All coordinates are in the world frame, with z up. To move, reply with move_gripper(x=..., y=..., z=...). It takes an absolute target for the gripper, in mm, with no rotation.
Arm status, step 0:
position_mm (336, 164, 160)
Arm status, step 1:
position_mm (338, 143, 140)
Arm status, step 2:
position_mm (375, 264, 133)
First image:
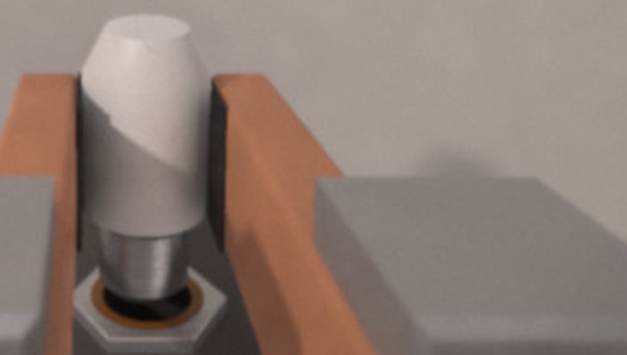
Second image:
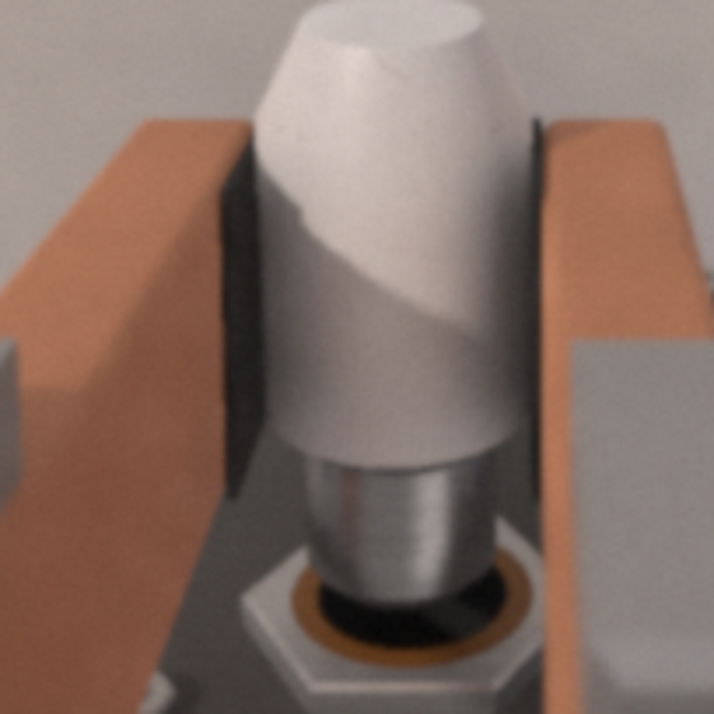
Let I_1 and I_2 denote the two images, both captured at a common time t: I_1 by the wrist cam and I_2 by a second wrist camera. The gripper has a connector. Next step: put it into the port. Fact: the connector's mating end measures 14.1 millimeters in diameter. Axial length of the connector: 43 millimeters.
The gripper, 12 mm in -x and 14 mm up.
move_gripper(x=363, y=264, z=147)

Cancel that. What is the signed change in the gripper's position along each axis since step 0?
(39, 100, -27)

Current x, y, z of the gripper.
(375, 264, 133)
